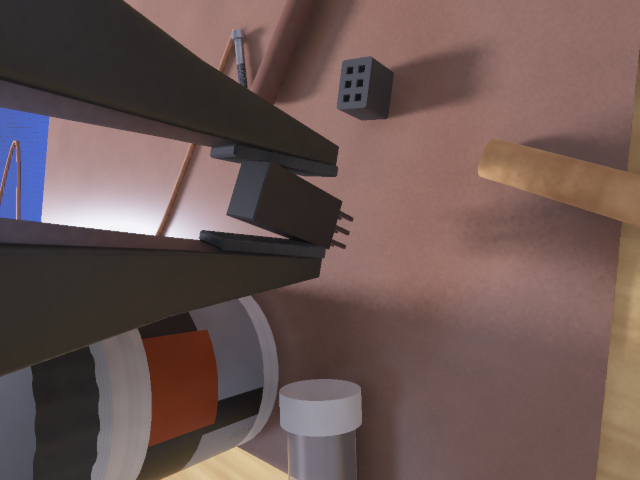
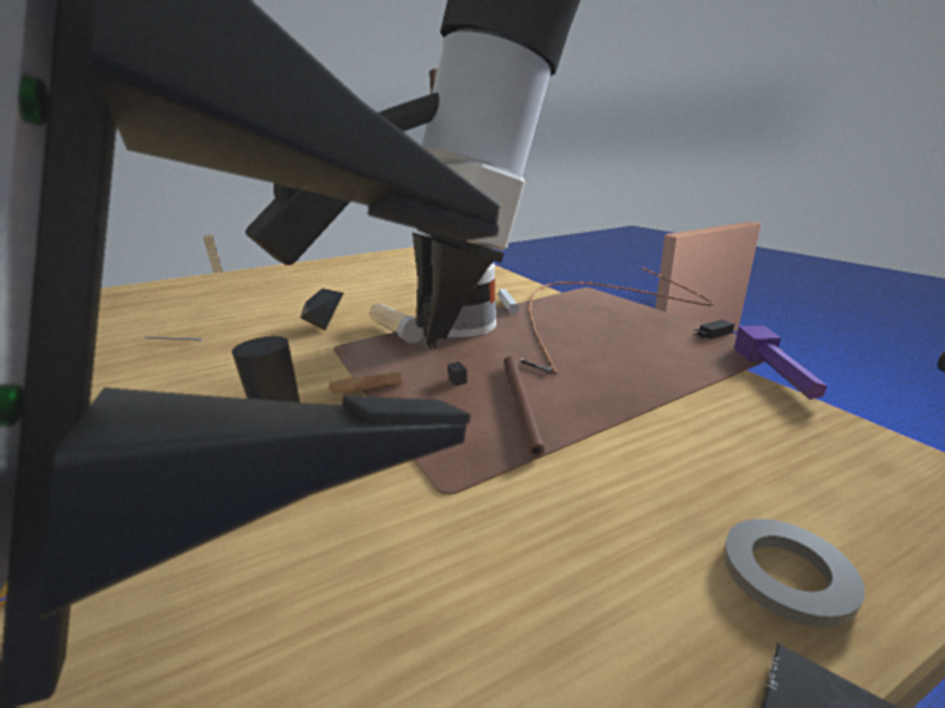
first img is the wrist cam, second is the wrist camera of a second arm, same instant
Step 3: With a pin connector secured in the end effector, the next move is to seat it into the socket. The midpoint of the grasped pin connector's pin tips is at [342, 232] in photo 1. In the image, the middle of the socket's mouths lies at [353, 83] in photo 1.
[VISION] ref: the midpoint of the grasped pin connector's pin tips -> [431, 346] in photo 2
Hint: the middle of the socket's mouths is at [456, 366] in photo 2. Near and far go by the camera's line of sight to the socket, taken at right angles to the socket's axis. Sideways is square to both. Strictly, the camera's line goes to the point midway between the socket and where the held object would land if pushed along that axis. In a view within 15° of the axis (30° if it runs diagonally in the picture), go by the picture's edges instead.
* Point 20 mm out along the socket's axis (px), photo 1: [302, 53]
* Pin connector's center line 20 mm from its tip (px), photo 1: [291, 208]
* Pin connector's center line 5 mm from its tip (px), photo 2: [431, 341]
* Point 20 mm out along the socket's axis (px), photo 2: [455, 338]
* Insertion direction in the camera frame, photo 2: [0.04, 0.91, 0.42]
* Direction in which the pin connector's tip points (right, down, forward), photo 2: [-0.05, 0.82, 0.57]
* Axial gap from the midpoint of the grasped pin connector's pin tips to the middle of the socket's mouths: 1.0 mm
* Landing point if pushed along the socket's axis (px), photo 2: [431, 347]
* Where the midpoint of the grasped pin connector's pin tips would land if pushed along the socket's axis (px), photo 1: [344, 232]

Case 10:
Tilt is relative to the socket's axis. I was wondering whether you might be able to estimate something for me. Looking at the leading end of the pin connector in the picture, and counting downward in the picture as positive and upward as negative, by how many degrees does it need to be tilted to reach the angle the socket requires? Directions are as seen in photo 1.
-11.0°

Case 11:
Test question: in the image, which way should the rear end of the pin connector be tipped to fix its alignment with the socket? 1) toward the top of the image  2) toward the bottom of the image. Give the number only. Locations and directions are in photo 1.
2

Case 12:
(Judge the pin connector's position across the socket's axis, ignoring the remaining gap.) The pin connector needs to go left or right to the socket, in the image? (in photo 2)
Right

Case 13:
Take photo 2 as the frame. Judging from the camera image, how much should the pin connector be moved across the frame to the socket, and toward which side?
16.5 mm toward the right

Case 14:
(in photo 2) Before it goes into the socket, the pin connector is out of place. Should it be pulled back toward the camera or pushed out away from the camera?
Pulled back
